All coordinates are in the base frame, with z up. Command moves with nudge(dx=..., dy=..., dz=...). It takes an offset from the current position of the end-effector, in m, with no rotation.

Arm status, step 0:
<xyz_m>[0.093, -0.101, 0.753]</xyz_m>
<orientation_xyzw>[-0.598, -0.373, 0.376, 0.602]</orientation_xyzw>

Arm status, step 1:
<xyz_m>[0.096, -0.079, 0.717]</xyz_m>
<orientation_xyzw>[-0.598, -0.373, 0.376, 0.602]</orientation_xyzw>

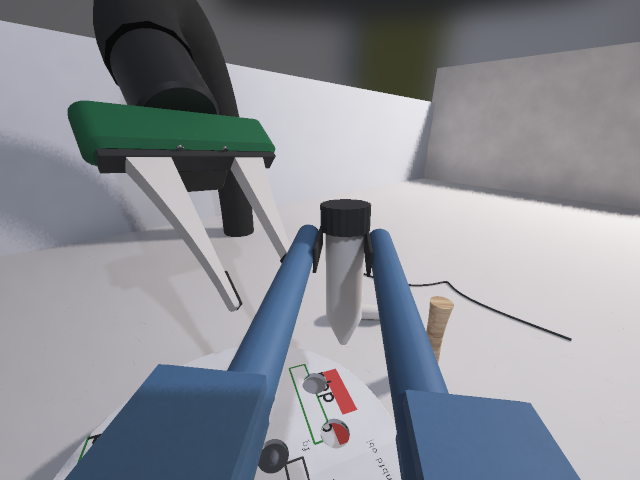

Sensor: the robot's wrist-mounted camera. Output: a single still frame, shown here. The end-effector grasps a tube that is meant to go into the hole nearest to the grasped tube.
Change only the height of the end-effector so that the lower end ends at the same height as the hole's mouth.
nudge(dx=0.000, dy=0.000, dz=-0.087)

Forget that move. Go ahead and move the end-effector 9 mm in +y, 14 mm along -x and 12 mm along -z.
nudge(dx=-0.014, dy=0.009, dz=-0.012)

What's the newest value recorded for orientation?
[-0.598, -0.373, 0.376, 0.602]
